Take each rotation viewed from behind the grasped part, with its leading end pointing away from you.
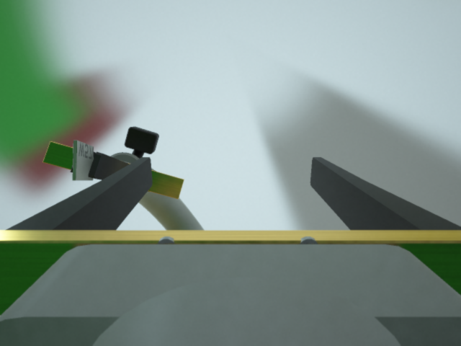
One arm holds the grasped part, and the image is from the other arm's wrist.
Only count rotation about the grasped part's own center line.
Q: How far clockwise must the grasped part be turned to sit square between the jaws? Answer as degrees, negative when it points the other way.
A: -16
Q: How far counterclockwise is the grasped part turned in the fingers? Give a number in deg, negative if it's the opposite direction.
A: -16
